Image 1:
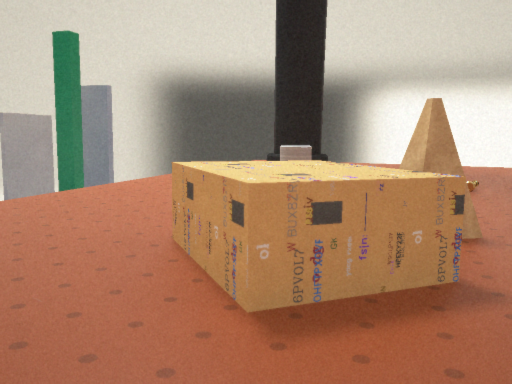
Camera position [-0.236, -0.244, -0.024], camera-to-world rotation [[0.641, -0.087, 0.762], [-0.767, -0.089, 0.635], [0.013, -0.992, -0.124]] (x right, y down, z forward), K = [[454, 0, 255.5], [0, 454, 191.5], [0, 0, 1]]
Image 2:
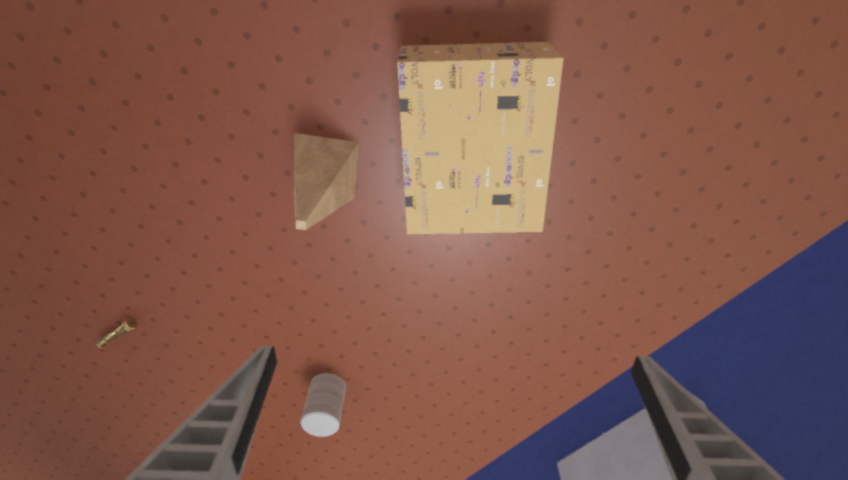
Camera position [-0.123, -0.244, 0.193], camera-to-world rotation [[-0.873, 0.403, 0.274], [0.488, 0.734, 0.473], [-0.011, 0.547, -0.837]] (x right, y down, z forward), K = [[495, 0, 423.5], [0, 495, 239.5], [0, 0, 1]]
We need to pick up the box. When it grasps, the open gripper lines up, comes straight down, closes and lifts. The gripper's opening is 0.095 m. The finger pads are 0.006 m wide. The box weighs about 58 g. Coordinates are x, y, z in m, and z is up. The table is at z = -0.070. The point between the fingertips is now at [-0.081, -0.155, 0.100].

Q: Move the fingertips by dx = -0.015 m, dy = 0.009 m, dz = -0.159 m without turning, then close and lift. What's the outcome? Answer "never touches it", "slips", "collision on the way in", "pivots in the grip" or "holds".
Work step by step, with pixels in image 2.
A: Open fingertips: [385, 135] and [563, 140]
Their height above the table: 0.012 m
Way in: clear.
The fingers overlap it by 0.023 m from their tips.
Width at the pads: 0.073 m
Once gripped, the pads press on it head-on.
Weight: about 58 g
Center of mass: [474, 142], 0.000 m horizontally from the middle of where it's gripped
The pads can hold that.
Answer: holds

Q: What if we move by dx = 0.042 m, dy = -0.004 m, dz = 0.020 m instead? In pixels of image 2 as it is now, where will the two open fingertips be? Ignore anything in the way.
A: [111, 462] and [490, 472]

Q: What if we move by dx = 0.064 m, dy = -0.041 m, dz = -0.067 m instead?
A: [117, 211] and [371, 218]

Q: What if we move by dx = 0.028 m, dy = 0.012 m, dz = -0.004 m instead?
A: [229, 399] and [546, 408]

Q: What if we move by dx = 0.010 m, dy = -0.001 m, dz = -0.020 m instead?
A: [264, 315] and [576, 324]
